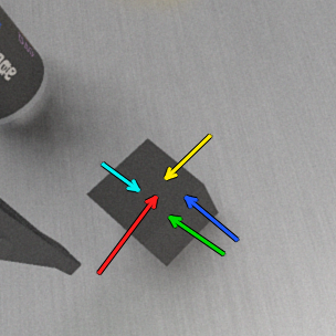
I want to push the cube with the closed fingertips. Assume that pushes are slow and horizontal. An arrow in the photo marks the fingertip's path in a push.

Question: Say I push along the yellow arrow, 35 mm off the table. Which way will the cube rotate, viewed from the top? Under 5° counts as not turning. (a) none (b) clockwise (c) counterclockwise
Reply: a
